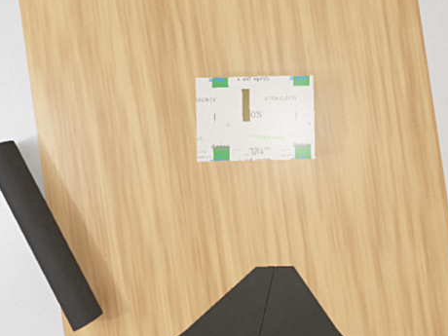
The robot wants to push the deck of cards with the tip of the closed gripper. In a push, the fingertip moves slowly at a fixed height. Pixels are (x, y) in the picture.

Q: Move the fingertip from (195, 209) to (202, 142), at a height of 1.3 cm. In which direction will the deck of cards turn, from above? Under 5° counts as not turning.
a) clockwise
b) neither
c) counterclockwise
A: a
